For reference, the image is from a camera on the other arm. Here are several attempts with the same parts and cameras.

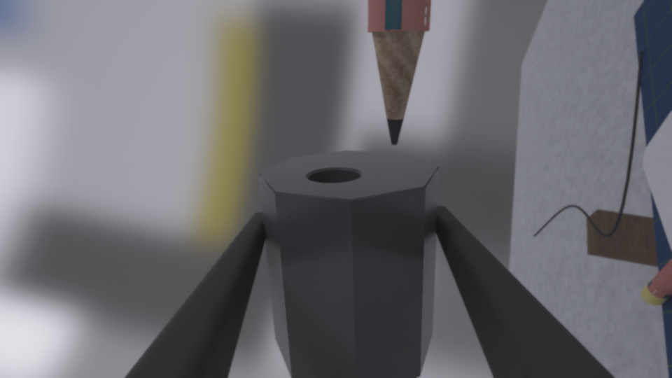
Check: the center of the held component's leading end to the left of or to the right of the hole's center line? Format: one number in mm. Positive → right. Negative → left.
16

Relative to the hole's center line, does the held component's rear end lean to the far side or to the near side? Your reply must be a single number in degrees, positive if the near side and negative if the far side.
2

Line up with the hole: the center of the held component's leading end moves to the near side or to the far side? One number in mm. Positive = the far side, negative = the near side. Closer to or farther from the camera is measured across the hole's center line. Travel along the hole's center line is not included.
7
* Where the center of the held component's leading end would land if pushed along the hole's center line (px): (394, 180)
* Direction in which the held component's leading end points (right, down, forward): [0.01, 0.94, 0.34]

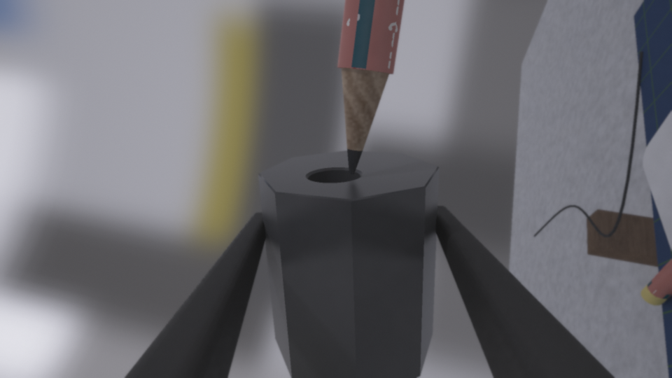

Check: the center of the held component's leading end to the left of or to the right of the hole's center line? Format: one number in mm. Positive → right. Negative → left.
5

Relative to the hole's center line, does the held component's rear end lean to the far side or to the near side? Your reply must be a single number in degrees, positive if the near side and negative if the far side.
-3

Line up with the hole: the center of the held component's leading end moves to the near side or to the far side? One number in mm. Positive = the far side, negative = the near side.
4
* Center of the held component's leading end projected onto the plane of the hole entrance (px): (351, 178)
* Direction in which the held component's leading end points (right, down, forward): [-0.12, 0.96, 0.25]

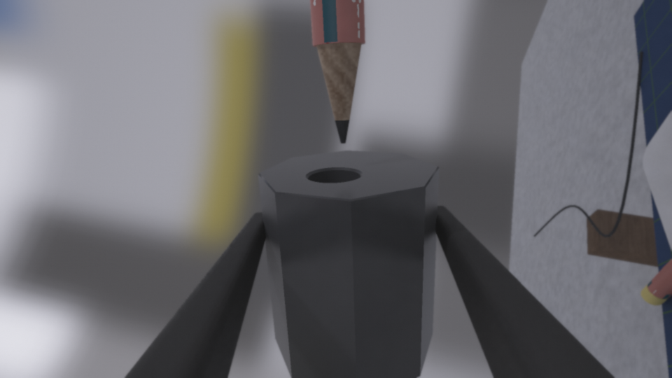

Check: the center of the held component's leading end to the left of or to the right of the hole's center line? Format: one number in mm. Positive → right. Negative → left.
3

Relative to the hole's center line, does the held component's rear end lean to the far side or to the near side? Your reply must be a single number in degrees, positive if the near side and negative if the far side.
-3

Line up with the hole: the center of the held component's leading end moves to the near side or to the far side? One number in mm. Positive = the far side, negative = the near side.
-5
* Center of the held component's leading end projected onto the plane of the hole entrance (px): (344, 169)
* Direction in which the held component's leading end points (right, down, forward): [0.05, 0.96, 0.26]
